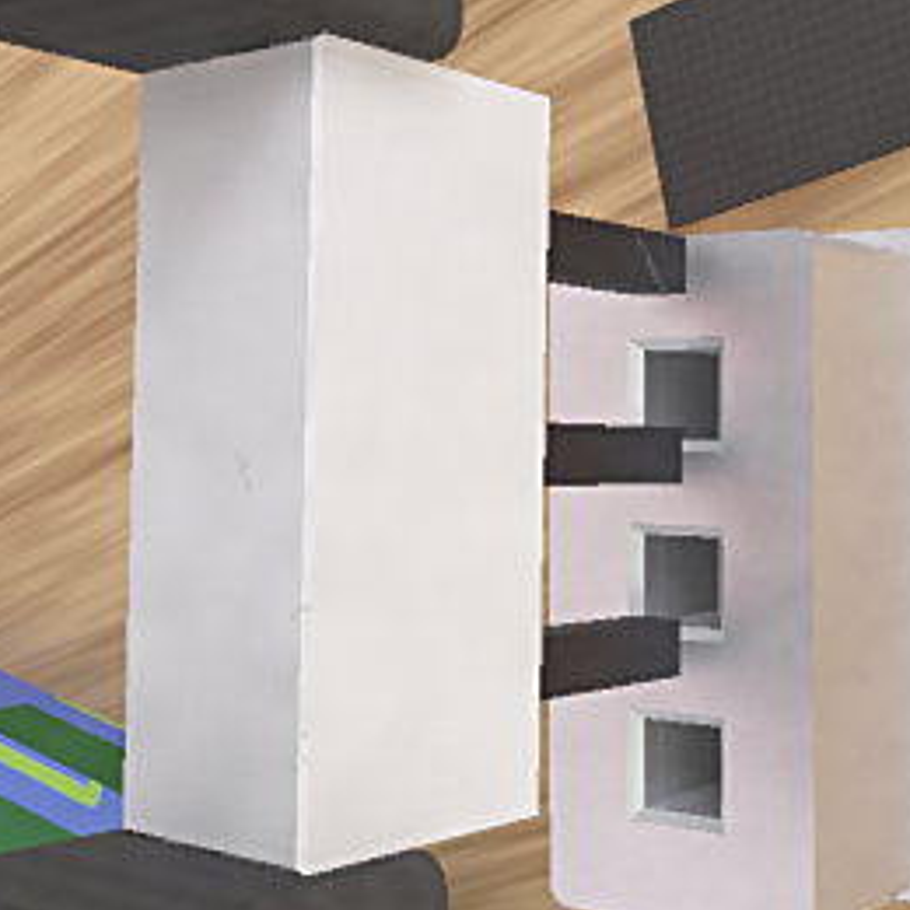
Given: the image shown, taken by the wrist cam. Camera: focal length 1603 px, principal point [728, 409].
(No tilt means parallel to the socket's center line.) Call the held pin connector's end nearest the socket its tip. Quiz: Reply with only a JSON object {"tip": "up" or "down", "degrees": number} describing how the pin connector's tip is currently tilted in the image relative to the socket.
{"tip": "down", "degrees": 2}

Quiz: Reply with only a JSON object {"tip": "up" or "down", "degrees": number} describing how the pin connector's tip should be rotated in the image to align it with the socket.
{"tip": "up", "degrees": 2}

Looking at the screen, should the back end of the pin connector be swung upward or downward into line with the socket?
downward

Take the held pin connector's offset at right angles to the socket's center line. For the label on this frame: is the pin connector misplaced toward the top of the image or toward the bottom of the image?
Top

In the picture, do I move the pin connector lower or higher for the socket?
Move it lower in the picture.

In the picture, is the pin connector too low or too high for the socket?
It's too high in the picture.

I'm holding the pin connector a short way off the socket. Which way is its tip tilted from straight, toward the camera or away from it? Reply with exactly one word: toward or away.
toward

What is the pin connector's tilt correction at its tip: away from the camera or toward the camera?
The tip needs 3° away from the camera.

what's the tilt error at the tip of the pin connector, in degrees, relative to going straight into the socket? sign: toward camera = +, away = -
+3°
